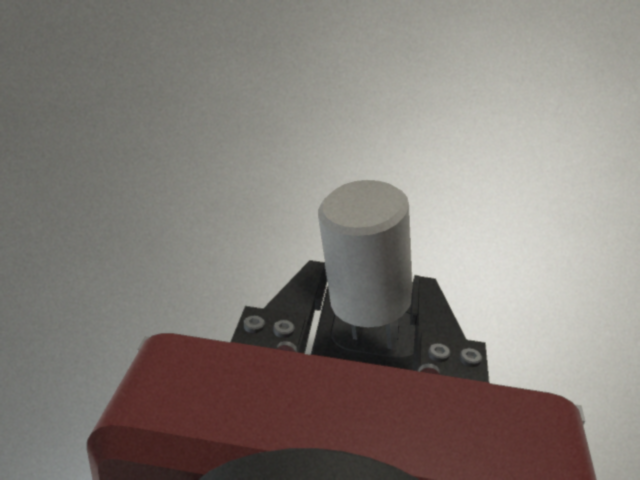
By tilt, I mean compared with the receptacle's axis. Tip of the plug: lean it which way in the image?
Left

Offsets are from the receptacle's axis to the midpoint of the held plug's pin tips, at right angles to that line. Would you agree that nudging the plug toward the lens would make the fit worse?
Yes

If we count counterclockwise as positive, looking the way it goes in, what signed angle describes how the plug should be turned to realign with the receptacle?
18°

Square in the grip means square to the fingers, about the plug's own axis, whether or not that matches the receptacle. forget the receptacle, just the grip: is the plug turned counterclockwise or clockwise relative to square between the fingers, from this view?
clockwise

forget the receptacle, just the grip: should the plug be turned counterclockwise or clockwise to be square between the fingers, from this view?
counterclockwise

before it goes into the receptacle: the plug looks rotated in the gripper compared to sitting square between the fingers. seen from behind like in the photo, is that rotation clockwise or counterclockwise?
clockwise

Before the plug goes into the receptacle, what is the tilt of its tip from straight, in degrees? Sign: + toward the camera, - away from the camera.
-5°
